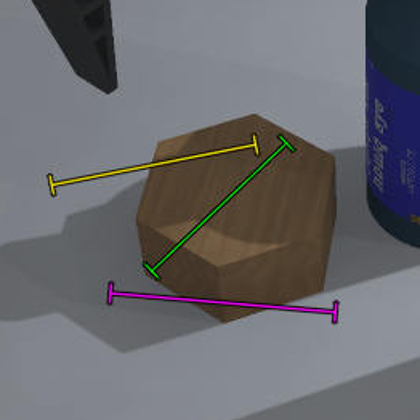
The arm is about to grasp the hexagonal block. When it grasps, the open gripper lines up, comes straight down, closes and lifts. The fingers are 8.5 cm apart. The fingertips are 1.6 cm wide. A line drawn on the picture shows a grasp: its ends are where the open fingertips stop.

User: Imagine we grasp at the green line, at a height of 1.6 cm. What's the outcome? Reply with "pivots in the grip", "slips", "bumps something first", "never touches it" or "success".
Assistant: success
